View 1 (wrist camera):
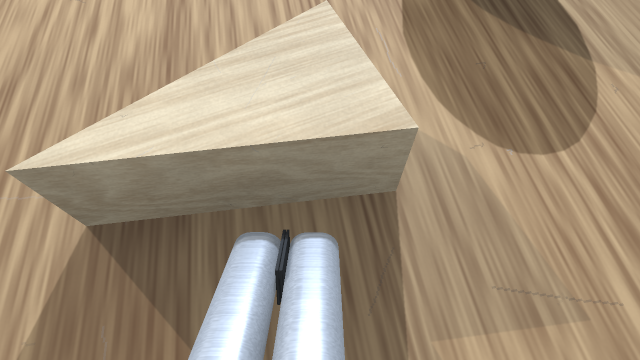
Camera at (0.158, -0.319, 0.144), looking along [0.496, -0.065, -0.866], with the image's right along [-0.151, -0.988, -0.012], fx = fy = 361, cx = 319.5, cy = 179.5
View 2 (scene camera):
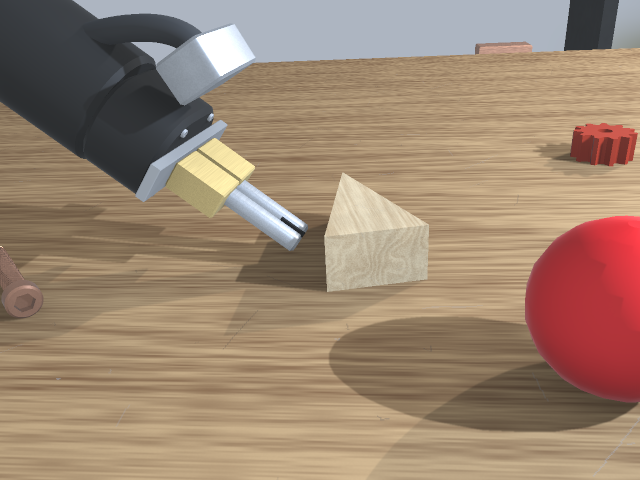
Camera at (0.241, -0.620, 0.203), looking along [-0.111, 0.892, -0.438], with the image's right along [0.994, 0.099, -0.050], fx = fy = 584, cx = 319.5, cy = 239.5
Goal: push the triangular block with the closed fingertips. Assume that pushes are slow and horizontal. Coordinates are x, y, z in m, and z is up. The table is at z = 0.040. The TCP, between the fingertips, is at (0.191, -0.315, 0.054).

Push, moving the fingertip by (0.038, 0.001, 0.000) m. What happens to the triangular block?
It slides along with almost no turn.

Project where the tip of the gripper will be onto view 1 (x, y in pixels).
(269, 130)

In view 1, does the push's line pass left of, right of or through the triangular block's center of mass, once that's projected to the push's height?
Through it
